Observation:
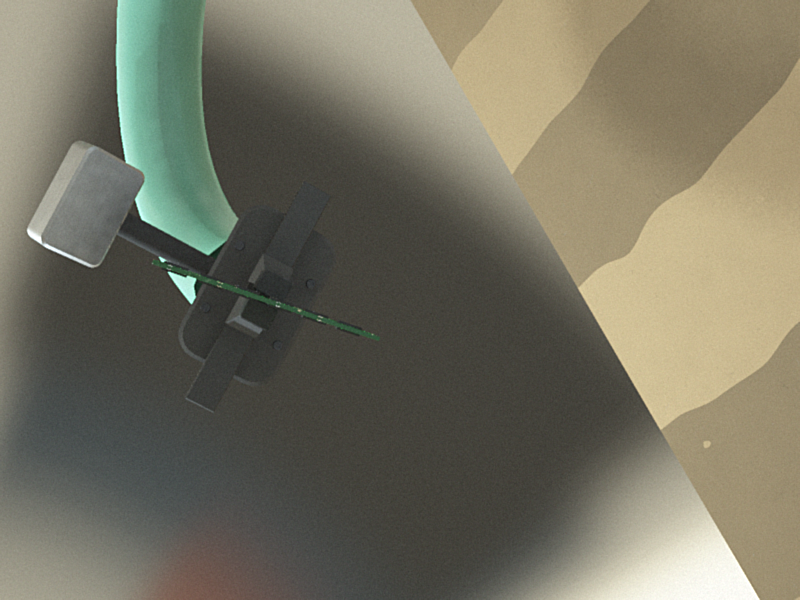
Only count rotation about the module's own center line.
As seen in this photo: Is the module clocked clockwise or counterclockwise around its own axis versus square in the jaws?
counterclockwise
